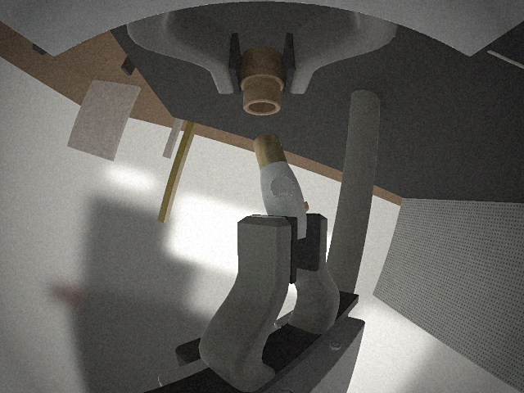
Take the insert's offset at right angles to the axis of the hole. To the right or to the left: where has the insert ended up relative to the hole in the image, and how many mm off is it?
To the right, 1.2 mm

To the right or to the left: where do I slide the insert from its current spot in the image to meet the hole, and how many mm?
To the left, 1.2 mm

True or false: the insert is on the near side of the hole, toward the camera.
False

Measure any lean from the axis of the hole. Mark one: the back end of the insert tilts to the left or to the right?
right

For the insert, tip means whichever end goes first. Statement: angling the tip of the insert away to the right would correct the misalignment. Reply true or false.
true

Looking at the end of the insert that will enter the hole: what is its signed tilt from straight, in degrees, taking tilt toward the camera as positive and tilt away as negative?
-12°
